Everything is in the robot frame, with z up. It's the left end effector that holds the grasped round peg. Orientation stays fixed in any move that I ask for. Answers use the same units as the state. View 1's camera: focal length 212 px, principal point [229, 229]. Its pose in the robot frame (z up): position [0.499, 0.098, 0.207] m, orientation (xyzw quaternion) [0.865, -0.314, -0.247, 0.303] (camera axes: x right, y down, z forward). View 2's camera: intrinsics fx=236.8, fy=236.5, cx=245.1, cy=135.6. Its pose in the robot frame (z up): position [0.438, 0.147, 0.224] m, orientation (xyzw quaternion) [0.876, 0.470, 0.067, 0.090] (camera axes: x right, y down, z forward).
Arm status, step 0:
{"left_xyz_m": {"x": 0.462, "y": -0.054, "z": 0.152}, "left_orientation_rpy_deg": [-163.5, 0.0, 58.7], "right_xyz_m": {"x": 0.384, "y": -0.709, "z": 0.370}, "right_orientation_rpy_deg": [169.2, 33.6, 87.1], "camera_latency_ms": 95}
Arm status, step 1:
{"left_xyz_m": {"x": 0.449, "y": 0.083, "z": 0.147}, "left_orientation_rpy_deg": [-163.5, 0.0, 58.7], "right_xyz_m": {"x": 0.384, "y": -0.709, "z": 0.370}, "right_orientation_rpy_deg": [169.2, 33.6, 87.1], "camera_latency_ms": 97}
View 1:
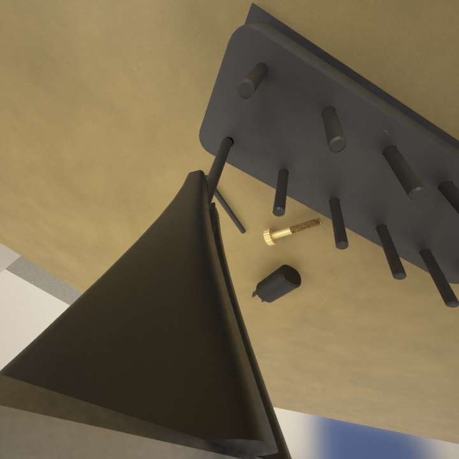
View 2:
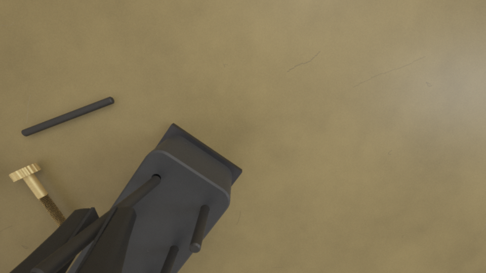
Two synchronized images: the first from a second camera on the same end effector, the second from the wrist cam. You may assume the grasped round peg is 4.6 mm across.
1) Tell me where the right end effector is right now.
{"x": 0.384, "y": -0.709, "z": 0.370}
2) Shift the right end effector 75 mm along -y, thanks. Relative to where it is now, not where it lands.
{"x": 0.000, "y": -0.075, "z": 0.000}
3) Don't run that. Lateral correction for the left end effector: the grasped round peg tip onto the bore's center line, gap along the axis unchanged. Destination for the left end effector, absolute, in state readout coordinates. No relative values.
{"x": 0.449, "y": 0.082, "z": 0.147}
